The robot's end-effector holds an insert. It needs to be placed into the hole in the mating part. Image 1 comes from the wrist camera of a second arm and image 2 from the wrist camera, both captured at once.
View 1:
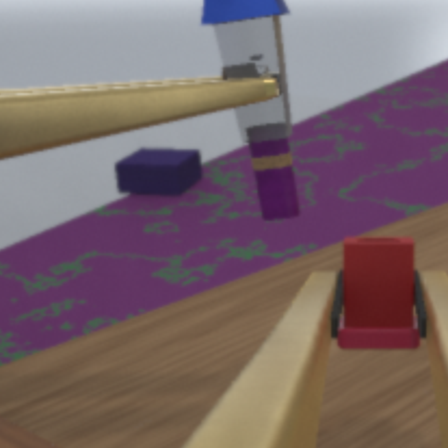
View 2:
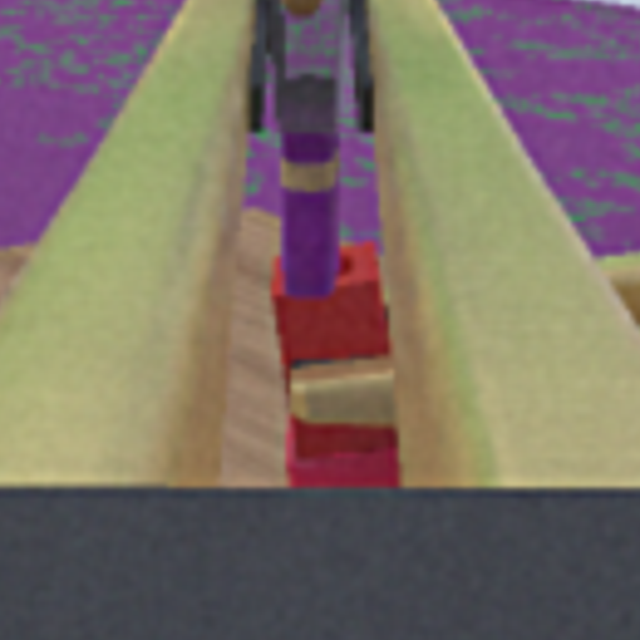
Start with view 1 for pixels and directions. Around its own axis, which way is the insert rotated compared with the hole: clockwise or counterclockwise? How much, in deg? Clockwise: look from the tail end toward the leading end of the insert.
clockwise, 6.4°
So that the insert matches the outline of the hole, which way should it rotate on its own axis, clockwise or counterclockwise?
counterclockwise
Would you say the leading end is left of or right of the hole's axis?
left
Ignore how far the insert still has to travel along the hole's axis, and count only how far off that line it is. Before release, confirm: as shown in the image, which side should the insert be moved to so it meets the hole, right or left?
Right
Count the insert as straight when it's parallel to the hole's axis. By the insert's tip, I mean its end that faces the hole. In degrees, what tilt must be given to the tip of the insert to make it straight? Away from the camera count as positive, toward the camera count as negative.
-8.6°
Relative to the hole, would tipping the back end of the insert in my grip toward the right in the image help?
Yes
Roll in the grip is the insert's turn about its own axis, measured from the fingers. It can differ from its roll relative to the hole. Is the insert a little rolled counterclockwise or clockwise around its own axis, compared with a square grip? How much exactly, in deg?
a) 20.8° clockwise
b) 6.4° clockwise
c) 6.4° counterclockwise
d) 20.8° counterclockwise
b
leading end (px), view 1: (281, 216)
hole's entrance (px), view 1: (378, 239)
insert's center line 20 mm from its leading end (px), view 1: (266, 131)
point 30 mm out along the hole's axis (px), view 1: (378, 110)
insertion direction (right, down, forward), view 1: [0.00, 1.00, 0.10]
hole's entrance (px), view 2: (324, 267)
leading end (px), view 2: (310, 281)
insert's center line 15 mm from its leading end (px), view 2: (310, 147)
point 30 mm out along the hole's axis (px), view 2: (285, 22)
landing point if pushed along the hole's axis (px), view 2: (318, 330)
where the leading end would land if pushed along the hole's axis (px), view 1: (282, 239)
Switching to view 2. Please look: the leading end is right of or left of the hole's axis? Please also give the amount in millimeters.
left, 2 mm
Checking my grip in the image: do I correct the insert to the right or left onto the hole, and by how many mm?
Right, 2 mm
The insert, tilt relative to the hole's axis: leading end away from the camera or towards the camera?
away
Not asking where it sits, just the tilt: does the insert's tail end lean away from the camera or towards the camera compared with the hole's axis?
towards
